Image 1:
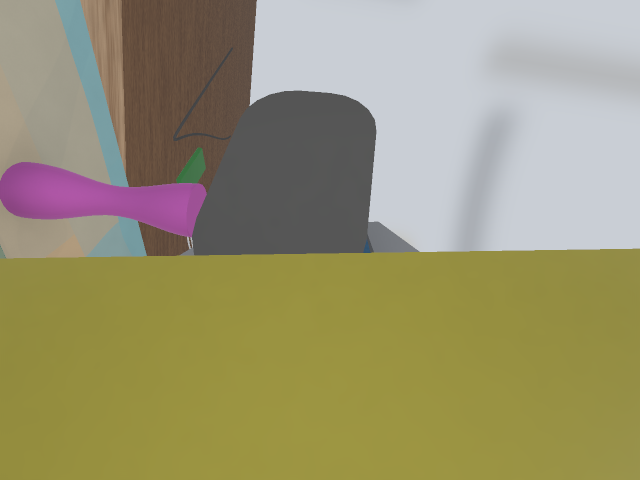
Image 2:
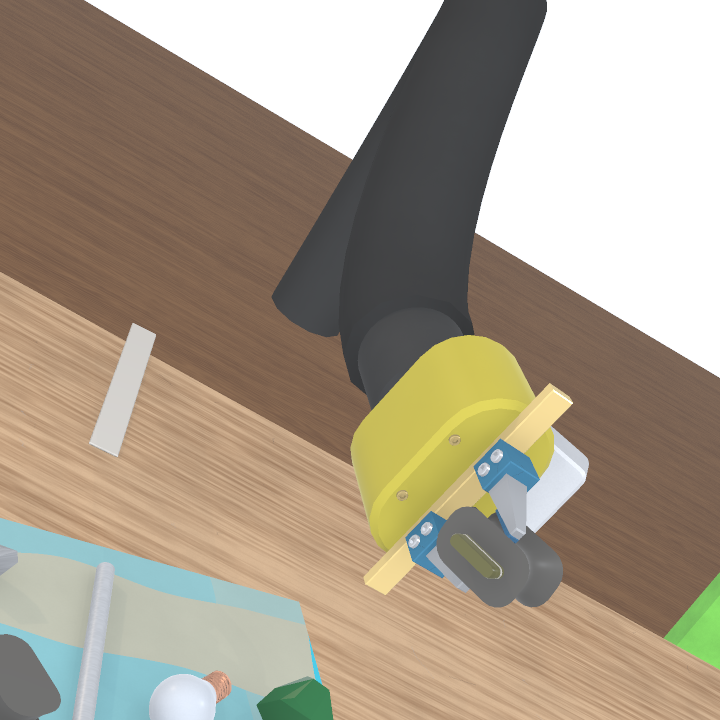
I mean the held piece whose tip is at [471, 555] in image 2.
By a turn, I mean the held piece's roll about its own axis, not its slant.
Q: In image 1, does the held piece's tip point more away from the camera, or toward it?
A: away
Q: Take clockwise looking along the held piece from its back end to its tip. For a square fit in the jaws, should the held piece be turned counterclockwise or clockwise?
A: counterclockwise
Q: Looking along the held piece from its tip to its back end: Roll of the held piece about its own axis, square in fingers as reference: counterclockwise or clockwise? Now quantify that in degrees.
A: counterclockwise, 9°
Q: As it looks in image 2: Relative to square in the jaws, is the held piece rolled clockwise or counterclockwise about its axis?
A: counterclockwise
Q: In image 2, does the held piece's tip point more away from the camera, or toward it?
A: toward
